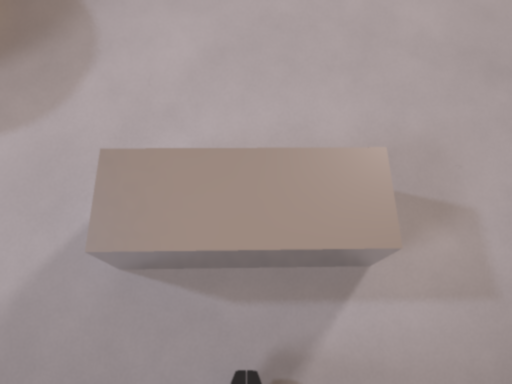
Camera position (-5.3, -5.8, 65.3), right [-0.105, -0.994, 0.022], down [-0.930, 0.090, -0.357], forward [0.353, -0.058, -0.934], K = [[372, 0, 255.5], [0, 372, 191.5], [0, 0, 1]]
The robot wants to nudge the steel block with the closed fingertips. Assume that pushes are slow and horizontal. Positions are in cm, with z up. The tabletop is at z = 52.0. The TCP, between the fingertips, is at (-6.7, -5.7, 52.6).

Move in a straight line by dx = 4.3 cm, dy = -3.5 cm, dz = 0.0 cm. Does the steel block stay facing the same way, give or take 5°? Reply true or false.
false
